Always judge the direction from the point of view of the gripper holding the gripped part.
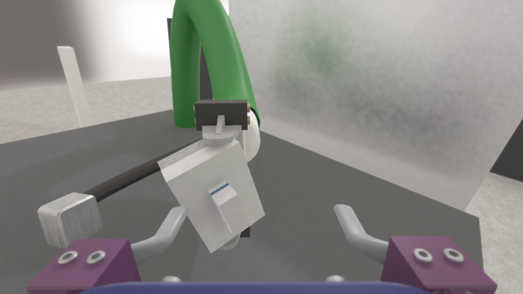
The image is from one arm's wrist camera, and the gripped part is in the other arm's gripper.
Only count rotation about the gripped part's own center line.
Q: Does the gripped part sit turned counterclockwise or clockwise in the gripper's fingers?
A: clockwise

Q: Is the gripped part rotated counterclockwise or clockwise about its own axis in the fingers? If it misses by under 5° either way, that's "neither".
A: clockwise
